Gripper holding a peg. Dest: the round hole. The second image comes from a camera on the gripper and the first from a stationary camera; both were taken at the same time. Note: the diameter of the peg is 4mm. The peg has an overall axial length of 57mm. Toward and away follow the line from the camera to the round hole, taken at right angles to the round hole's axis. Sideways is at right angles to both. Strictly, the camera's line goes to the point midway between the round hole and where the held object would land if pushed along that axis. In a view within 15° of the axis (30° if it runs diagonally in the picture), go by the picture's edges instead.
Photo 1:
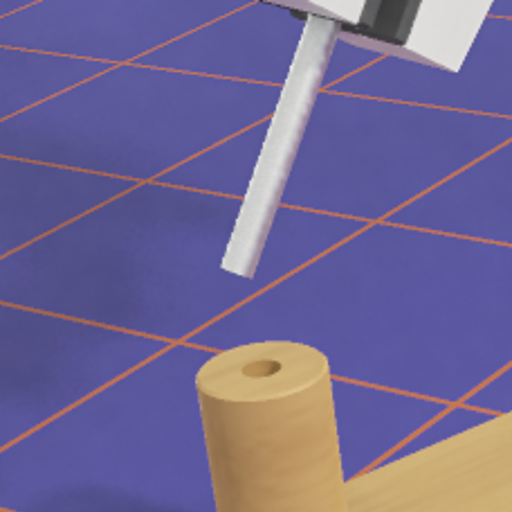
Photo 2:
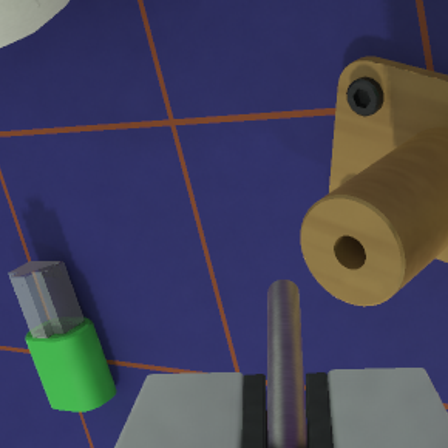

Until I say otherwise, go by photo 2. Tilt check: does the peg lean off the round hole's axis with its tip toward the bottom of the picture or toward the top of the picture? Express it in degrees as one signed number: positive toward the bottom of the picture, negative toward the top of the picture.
-24

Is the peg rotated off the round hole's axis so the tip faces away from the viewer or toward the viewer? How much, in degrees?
Away, 25 deg

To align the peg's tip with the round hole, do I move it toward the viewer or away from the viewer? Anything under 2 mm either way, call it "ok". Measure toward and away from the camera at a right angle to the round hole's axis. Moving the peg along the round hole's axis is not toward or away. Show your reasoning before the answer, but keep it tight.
Photo 2: tip at (283, 293), round hole at (349, 252)
Photo 1: tip at (236, 273), round hole at (261, 368)
Let g be the gap along the axis, d the offset away from photo 2's camera, and s the offset downward in photo 2
s ≈ -1.1 mm
In photo 2 it looks 9.7 mm out along the axis: 0.64 g + 0.77 d = 9.7
In photo 1 it looks 11.7 mm out along the axis: 0.91 g - 0.41 d - 0.07 s = 11.7
Solving: g = 13.4 mm, d = 1.4 mm
=> ok
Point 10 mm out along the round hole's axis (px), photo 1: (250, 293)
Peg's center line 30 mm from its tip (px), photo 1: (321, 32)
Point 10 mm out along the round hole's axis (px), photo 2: (310, 283)
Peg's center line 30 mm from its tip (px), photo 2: (287, 440)
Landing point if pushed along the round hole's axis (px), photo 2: (337, 251)
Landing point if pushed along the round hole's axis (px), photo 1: (251, 374)
